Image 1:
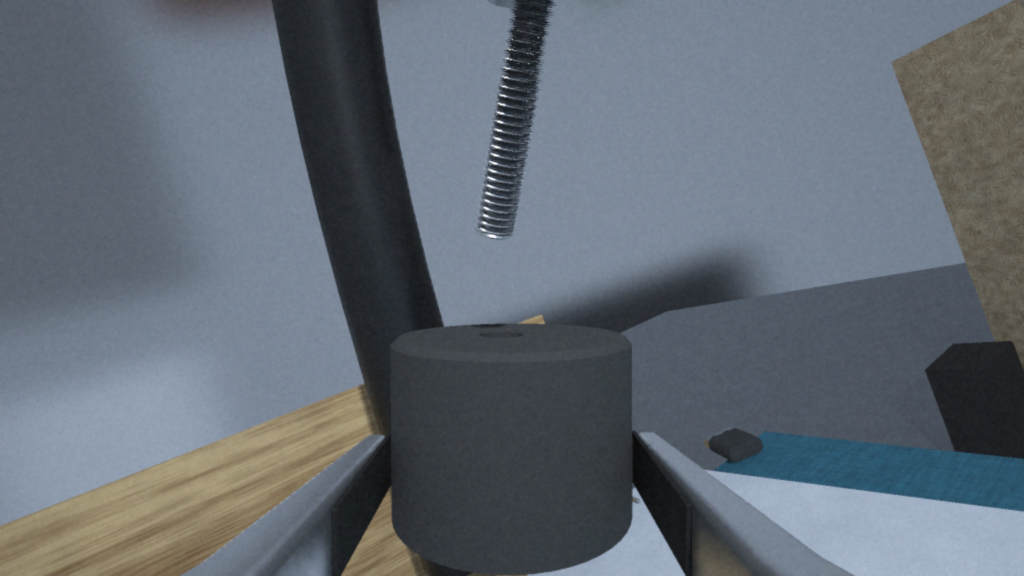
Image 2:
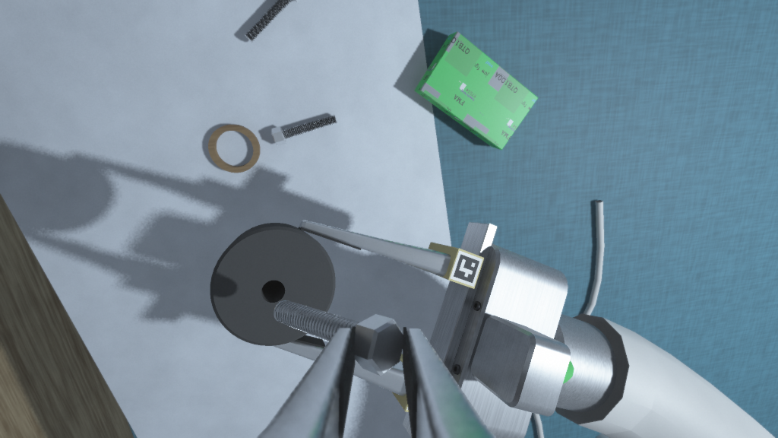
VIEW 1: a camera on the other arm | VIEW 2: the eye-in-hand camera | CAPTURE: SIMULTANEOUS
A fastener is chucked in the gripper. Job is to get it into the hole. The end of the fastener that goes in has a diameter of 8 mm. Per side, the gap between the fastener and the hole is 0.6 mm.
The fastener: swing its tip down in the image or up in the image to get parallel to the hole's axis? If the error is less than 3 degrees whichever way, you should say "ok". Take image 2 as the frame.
ok
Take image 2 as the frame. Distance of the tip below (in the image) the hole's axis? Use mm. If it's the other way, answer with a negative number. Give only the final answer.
+2.5
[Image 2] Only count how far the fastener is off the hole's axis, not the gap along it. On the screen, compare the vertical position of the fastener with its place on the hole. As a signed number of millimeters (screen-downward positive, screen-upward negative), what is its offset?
+2.5 mm
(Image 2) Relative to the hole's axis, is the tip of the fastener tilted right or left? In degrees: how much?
left, 28 degrees
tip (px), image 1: (493, 232)
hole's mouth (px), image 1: (501, 334)
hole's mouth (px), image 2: (273, 291)
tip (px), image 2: (283, 311)
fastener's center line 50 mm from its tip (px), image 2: (382, 345)
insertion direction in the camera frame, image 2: [-0.33, -0.01, 0.95]
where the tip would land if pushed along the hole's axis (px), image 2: (280, 296)
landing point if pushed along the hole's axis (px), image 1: (494, 336)
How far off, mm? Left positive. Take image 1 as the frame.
1.4 mm
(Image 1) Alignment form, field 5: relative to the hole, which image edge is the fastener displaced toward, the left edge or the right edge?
Left edge
